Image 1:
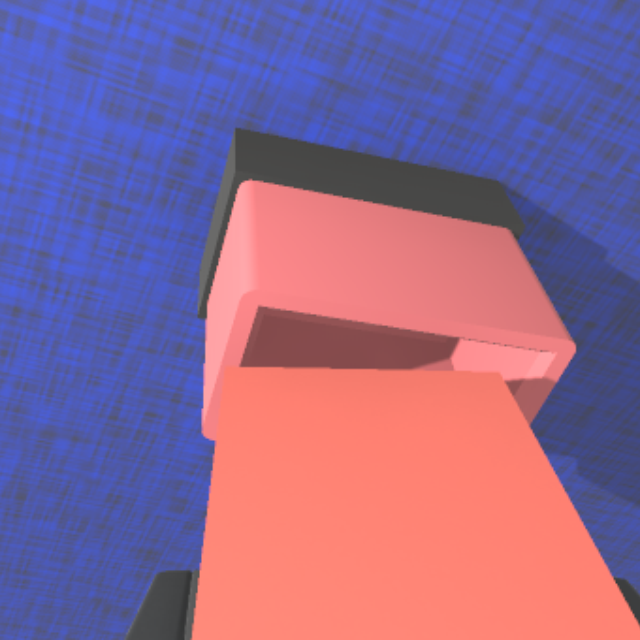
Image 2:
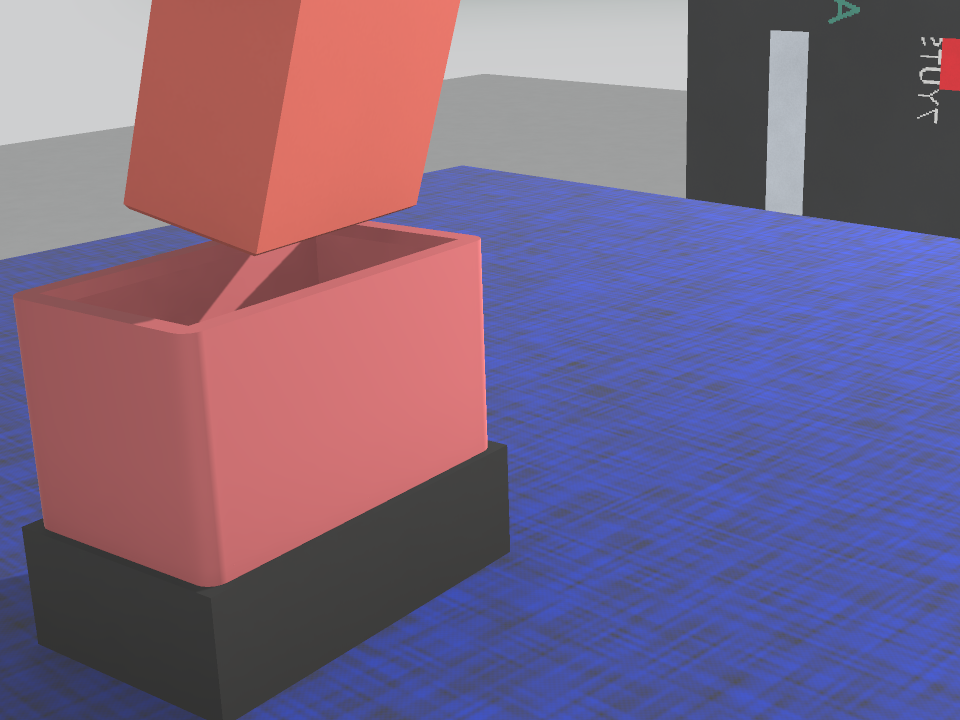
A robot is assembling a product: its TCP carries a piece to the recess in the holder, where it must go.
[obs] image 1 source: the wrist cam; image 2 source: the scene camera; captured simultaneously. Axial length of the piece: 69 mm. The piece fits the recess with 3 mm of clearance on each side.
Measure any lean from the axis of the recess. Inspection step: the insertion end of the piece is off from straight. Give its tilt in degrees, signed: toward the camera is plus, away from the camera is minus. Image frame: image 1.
-14.9°
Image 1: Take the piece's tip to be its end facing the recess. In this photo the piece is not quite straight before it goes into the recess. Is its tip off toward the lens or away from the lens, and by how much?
Away from the lens, 14.9°
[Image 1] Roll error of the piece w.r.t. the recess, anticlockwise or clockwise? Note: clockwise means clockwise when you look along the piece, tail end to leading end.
anticlockwise
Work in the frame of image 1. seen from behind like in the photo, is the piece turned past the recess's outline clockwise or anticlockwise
anticlockwise
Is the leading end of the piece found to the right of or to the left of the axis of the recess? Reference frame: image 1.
left
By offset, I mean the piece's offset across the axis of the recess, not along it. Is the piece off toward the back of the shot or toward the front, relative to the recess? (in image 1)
Toward the front
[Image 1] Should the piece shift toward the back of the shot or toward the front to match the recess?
Toward the back
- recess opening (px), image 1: [385, 391]
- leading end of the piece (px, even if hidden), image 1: [358, 422]
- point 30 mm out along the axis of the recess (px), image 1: [416, 523]
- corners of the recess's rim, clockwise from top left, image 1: [266, 315], [544, 358], [485, 456], [231, 423]
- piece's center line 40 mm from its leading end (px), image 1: [388, 589]
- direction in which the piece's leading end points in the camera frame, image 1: [-0.01, -0.29, 0.96]
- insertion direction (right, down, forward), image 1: [-0.06, -0.53, 0.85]
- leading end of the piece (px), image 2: [280, 208]
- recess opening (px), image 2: [260, 264]
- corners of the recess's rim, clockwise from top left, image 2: [57, 292], [314, 221], [442, 240], [189, 320]
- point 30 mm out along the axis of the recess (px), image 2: [245, 83]
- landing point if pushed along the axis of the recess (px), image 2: [284, 255]
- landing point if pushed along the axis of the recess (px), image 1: [352, 391]
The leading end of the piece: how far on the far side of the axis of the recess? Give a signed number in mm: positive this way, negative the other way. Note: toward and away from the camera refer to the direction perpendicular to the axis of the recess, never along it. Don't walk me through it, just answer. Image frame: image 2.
5.5
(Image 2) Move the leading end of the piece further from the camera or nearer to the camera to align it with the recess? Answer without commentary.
nearer
